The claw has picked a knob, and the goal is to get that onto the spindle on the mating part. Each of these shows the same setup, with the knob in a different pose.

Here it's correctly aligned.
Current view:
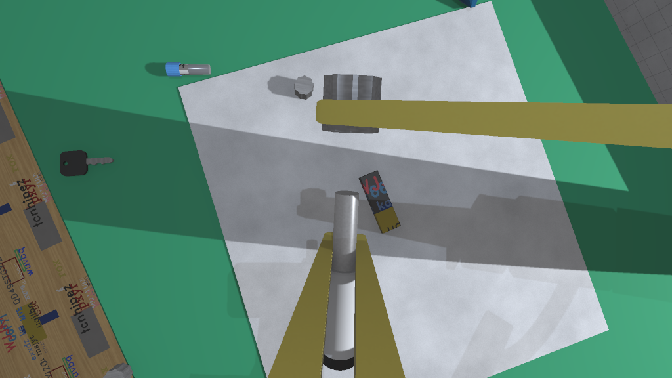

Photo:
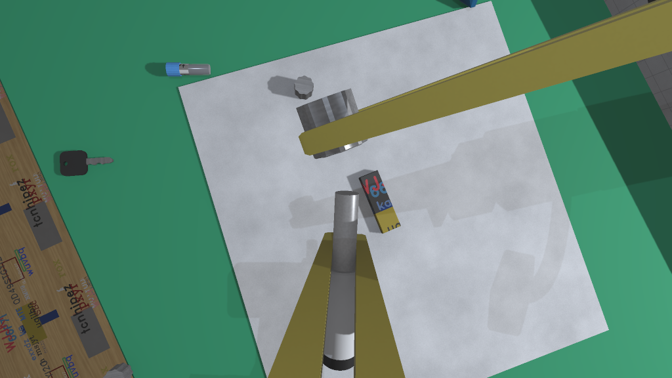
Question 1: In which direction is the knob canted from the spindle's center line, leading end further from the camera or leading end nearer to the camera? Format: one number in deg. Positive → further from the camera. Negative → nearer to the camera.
2
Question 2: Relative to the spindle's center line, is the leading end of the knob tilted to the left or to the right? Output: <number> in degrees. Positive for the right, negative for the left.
22
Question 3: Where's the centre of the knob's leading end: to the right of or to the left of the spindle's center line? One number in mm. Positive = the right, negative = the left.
-3
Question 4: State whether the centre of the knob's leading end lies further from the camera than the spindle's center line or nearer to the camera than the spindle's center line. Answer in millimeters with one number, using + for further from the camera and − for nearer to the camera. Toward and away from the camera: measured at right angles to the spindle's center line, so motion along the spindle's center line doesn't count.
-1
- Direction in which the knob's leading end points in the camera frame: [0.33, 0.93, 0.18]

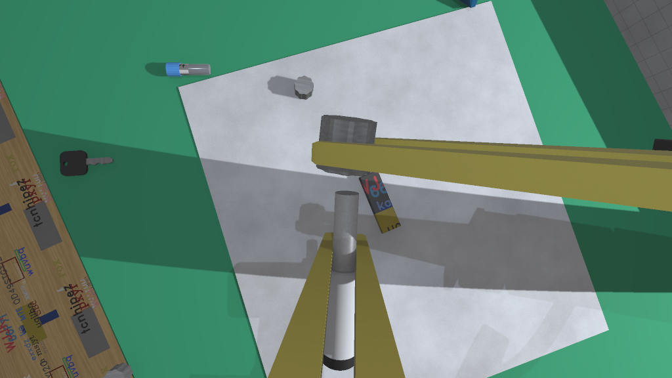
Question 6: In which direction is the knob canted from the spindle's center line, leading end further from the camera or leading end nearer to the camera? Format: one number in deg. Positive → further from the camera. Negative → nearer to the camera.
4
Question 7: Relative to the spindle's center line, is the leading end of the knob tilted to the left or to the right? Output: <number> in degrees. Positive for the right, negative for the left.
-4
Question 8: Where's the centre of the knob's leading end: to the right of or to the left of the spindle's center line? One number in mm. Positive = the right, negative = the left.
-2
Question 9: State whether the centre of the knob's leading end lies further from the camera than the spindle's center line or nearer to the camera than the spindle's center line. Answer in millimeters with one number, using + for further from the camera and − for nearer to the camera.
4
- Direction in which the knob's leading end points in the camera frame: [-0.12, 0.96, 0.24]

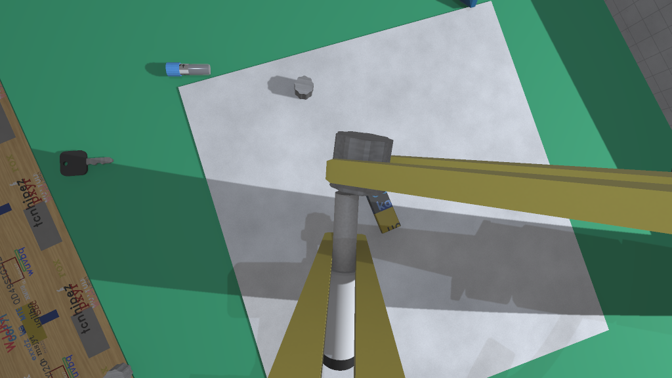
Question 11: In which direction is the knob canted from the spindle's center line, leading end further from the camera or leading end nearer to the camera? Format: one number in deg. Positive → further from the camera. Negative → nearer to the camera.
5
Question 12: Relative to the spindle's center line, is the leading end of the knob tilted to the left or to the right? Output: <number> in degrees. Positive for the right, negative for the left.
-5
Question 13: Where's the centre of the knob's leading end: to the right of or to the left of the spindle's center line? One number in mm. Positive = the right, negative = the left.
3
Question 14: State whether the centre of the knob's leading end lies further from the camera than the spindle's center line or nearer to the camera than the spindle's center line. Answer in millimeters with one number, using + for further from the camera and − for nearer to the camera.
-1
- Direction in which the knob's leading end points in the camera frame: [-0.12, 0.96, 0.25]

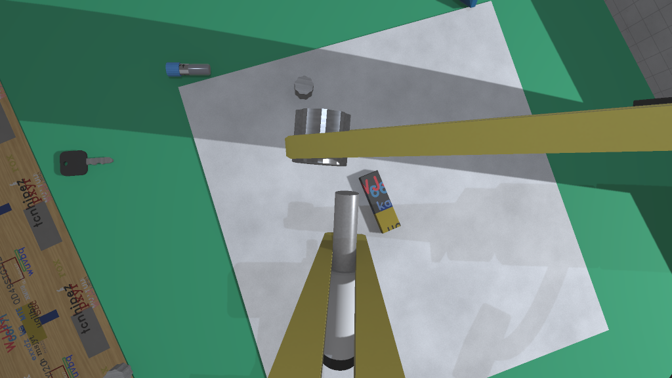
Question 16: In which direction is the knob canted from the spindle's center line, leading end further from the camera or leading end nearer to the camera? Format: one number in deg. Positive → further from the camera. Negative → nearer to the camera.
-9
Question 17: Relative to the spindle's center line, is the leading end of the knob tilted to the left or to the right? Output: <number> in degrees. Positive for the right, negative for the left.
-2
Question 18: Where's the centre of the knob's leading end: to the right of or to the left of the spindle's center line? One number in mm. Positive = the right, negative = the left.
-10
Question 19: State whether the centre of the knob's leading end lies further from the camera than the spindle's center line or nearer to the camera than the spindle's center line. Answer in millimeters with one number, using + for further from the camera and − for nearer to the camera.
3
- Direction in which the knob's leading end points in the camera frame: [-0.08, 1.00, 0.02]

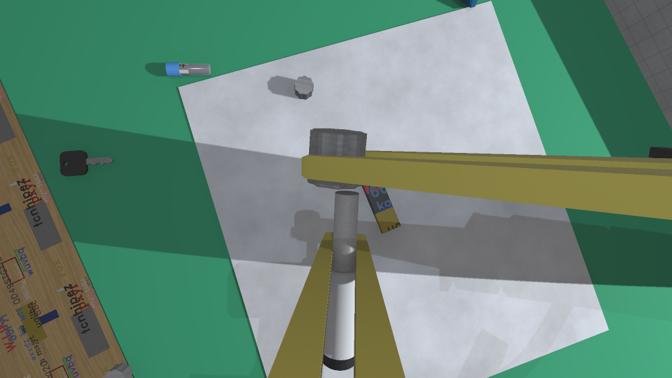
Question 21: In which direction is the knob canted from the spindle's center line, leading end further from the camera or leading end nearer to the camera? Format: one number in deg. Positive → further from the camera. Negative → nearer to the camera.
3
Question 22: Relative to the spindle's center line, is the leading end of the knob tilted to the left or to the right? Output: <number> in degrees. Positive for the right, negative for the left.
-2
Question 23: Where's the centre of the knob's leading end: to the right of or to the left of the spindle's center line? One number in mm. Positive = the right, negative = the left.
-4
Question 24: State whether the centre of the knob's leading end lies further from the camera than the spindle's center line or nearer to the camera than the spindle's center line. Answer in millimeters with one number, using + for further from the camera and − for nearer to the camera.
1
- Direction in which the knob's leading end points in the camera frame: [-0.07, 0.97, 0.22]

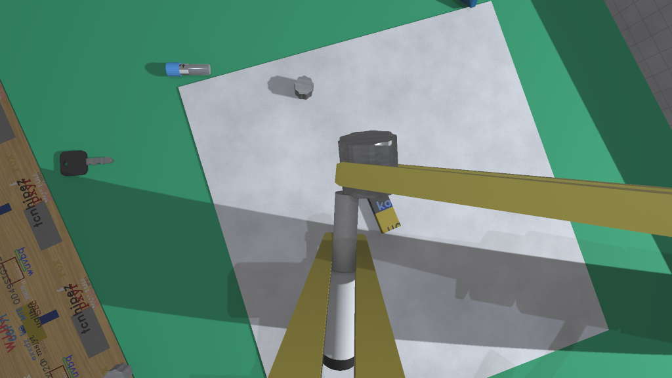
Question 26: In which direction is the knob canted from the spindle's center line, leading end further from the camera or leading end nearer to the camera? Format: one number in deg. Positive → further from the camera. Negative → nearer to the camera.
11
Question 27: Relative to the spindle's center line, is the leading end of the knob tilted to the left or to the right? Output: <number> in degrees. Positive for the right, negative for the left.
7
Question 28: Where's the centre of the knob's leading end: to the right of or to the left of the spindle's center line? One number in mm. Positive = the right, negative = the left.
8
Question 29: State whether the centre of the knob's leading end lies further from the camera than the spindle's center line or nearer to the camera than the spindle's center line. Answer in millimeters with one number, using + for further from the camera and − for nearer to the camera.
-2
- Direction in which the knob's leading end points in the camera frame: [0.09, 0.93, 0.34]

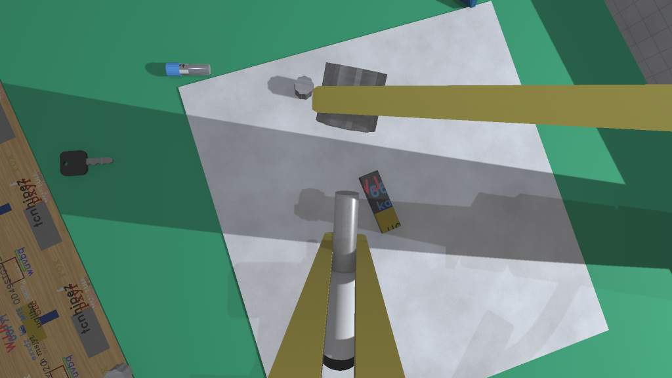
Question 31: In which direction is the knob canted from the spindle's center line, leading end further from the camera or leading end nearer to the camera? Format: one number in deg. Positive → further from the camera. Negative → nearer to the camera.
5
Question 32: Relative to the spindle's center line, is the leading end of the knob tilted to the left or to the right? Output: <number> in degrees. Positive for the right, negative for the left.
-8
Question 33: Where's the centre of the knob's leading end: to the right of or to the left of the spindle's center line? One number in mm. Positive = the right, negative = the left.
-2
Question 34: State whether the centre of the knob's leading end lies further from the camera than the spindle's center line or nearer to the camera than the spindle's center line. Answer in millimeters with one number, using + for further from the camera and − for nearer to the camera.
-7
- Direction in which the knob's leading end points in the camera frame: [-0.18, 0.95, 0.25]
